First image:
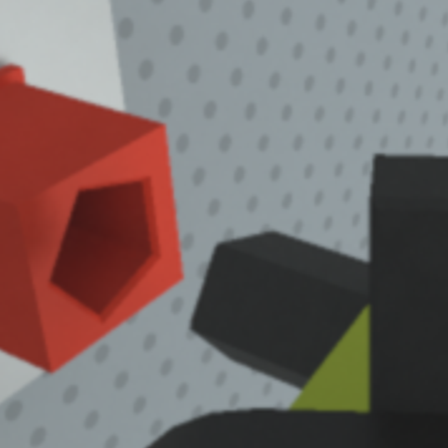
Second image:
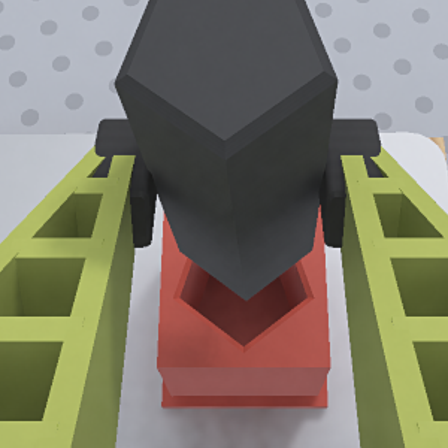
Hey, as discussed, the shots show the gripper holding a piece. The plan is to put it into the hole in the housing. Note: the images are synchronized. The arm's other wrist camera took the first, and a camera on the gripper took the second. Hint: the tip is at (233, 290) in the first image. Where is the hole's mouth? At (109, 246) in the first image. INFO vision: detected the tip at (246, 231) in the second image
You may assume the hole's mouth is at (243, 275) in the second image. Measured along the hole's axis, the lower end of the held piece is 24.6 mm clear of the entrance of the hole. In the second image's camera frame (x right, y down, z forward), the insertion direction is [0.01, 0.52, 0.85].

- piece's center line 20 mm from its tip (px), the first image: (339, 330)
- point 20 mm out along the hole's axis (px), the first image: (206, 281)
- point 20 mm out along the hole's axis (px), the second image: (242, 244)
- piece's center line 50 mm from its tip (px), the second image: (233, 119)
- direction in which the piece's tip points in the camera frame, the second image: [0.04, 0.48, 0.87]
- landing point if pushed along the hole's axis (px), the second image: (246, 270)
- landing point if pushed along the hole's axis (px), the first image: (114, 247)
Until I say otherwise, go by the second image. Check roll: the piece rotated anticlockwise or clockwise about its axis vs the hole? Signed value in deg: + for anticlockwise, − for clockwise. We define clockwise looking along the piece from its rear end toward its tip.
0.0
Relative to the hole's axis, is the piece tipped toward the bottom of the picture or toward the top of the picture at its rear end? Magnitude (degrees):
down, 2.5°
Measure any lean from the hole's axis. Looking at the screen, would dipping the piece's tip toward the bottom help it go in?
Yes
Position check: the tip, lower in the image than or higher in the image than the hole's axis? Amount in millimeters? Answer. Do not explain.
higher, 1 mm
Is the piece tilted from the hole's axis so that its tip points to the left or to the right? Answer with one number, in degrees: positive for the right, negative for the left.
+1.5
